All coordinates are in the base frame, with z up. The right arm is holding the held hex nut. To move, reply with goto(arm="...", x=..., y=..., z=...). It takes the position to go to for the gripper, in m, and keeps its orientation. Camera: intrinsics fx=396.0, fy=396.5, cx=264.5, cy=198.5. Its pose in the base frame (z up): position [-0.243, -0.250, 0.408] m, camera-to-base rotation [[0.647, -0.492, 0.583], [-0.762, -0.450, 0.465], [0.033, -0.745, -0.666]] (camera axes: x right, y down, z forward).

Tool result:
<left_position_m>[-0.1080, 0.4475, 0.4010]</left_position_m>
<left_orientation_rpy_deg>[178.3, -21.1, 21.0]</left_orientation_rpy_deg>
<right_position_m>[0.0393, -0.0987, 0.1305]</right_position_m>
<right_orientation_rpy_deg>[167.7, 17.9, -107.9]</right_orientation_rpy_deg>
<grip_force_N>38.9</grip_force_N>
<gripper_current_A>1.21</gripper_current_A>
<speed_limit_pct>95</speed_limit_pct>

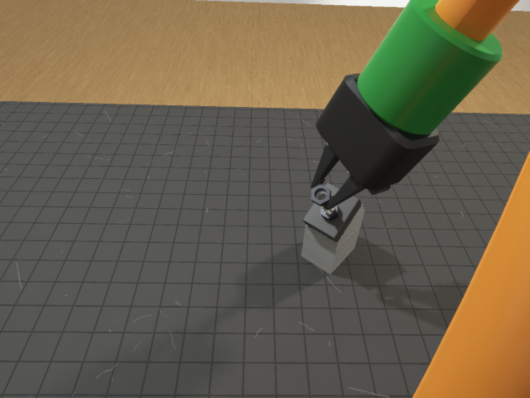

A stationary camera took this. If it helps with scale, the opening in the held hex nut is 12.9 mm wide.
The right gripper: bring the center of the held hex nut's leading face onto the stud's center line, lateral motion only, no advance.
goto(arm="right", x=0.0391, y=-0.0986, z=0.1304)
